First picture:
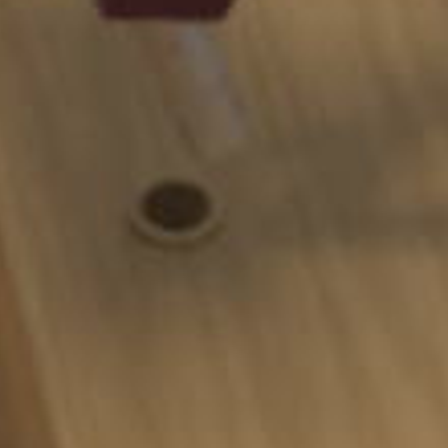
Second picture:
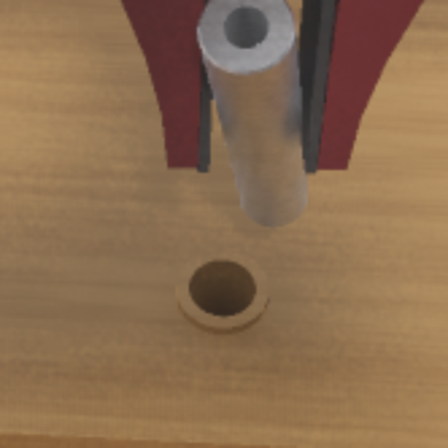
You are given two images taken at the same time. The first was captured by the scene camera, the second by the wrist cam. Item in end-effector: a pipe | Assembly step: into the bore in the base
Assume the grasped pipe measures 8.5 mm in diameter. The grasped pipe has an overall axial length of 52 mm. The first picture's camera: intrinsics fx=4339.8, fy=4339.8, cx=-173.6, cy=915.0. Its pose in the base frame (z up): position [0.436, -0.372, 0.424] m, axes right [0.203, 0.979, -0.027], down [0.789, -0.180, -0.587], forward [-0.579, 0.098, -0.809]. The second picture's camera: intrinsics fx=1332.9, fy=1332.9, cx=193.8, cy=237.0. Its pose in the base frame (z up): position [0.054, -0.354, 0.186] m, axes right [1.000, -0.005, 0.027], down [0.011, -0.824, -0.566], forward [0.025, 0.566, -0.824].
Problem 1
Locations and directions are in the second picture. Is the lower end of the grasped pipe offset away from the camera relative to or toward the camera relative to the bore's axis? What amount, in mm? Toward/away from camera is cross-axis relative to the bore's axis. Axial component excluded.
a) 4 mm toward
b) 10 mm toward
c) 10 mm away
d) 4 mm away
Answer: d
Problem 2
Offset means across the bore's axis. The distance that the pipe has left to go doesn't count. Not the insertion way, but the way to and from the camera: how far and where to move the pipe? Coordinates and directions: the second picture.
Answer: 4 mm closer to the camera
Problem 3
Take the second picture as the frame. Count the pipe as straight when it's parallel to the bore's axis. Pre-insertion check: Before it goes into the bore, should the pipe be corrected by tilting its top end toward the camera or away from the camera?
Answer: Its top end should be tilted 21° away from the camera.
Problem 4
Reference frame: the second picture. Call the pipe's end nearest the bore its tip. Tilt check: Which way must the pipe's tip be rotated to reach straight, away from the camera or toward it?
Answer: The tip must be rotated 21° toward the camera.
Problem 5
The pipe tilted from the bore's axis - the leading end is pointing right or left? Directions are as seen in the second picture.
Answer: Right
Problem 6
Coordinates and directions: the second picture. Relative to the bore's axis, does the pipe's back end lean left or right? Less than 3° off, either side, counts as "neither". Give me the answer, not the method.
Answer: Left
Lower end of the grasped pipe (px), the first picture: (217,134)
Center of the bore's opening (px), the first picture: (175,206)
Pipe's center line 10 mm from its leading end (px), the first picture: (190,74)
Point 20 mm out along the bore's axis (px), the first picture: (181,87)
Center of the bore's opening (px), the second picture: (222,287)
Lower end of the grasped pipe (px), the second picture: (273,194)
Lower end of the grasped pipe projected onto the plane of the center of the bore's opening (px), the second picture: (264,268)
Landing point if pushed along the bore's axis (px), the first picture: (211,233)
